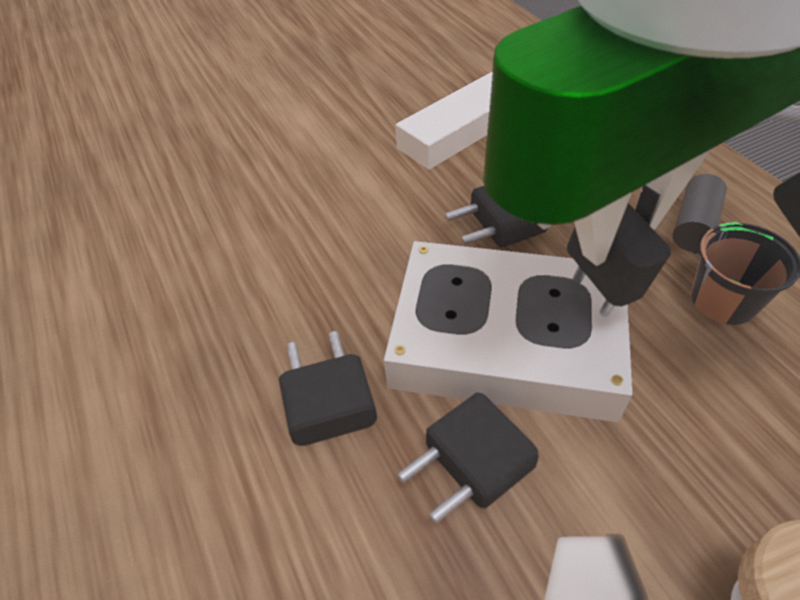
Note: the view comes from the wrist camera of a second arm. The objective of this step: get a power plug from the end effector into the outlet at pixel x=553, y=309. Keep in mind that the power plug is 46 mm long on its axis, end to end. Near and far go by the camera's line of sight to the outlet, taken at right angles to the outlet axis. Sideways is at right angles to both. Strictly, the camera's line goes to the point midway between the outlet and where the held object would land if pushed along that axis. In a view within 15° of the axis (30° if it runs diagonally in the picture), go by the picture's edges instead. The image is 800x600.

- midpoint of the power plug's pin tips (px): [590, 296]
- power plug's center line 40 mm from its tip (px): [622, 235]
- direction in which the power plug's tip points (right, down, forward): [-0.03, 0.55, 0.83]
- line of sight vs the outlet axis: 40°
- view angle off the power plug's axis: 39°
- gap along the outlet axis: 2 mm
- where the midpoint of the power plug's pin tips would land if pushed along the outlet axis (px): [589, 299]
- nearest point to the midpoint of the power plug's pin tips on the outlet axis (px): [554, 306]

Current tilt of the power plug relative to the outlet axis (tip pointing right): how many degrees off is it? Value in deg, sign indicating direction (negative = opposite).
-6

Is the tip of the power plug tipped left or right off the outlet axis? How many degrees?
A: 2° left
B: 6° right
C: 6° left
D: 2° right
C

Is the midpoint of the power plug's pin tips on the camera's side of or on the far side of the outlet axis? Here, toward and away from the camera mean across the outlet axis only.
far side

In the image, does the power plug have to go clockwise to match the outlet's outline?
Yes.

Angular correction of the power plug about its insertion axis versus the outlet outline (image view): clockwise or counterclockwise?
clockwise

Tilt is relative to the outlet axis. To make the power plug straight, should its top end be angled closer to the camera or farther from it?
It should be angled farther from the camera.

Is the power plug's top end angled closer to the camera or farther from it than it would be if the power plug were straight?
It's angled closer to the camera.

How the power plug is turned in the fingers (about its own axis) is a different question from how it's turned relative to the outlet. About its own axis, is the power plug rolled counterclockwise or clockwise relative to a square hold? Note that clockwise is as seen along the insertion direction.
clockwise
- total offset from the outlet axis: 17 mm
